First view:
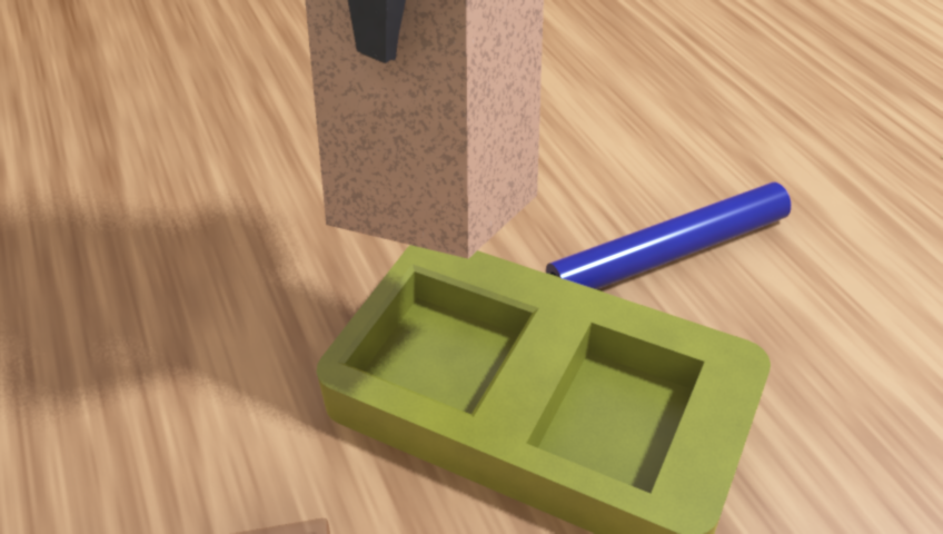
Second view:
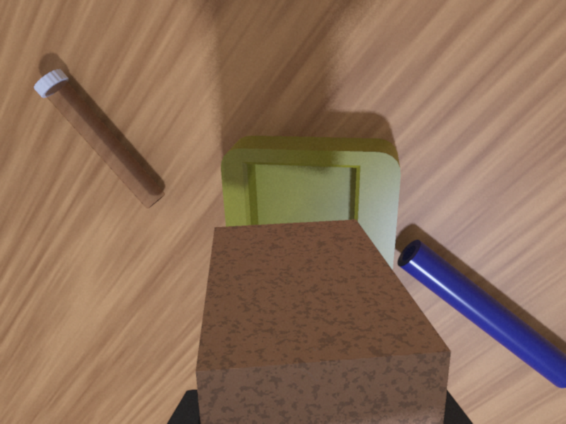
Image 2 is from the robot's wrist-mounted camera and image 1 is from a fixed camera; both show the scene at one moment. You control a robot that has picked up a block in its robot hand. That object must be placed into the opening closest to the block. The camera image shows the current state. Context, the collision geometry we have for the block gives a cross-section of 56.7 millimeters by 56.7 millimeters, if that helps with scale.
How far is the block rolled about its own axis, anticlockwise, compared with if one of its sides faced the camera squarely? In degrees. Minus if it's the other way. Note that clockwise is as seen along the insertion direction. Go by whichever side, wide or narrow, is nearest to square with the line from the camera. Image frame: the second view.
-9.7

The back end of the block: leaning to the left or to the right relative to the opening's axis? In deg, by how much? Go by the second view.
13.2° right

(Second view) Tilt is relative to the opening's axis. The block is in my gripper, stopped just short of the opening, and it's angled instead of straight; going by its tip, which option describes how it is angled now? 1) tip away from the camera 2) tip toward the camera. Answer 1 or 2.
1

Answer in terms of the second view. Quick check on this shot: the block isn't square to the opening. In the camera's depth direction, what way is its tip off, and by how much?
Away from the camera, 10.5°

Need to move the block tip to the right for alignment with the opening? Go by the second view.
No

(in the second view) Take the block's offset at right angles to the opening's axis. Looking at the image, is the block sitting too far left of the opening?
No

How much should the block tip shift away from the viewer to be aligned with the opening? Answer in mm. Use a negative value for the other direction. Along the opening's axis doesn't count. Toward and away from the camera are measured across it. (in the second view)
1.2

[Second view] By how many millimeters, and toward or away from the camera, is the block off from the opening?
1.2 mm toward the camera.
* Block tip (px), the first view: (435, 209)
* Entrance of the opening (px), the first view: (440, 334)
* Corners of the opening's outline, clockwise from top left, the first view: (413, 268), (532, 309), (471, 411), (343, 360)
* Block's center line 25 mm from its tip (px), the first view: (433, 145)
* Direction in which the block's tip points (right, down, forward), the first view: [0.01, 0.88, 0.48]
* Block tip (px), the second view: (287, 286)
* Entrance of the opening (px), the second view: (300, 217)
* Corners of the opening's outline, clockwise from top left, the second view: (245, 165), (356, 169), (352, 266), (252, 259)
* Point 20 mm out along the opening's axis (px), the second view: (295, 234)
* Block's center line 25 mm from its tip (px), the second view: (294, 319)
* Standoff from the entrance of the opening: 66.2 mm
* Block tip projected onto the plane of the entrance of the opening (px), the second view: (307, 217)
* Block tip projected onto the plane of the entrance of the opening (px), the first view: (444, 327)

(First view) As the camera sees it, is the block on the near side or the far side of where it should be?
the far side

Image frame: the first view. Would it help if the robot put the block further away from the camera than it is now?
No
